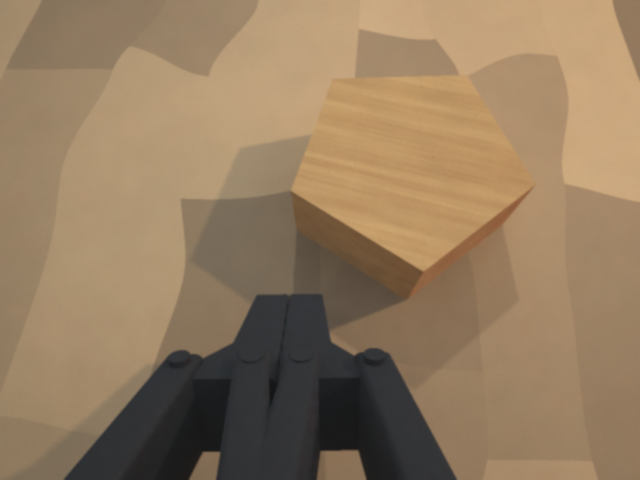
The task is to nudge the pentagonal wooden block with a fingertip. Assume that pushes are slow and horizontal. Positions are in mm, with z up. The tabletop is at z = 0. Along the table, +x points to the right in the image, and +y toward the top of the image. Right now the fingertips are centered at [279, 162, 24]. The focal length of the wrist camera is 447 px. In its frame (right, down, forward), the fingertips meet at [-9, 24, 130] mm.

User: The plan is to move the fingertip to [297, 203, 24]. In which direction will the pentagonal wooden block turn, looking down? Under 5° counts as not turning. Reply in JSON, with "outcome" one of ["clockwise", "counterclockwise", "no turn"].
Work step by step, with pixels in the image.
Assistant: The push goes from [290, 323] to [346, 196].
In the image, it goes mostly up.
The center of mass is at [402, 178]. Projected to the push's height, it's at [406, 164].
The push's line passes left of the center of mass.
Pushing up, left of the center of mass, turns it clockwise.
Answer: {"outcome": "clockwise"}

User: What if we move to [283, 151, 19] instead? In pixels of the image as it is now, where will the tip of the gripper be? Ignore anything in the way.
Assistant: [302, 362]

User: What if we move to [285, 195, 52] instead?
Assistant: [308, 172]
